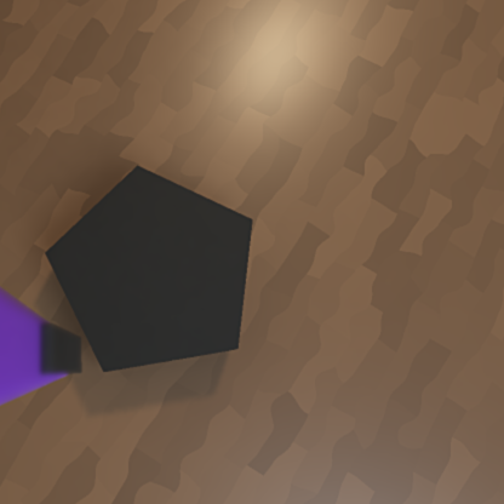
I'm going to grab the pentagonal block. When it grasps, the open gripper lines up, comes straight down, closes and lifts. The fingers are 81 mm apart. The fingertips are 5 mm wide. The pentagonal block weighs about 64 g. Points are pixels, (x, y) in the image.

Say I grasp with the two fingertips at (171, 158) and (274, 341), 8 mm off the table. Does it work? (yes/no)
no
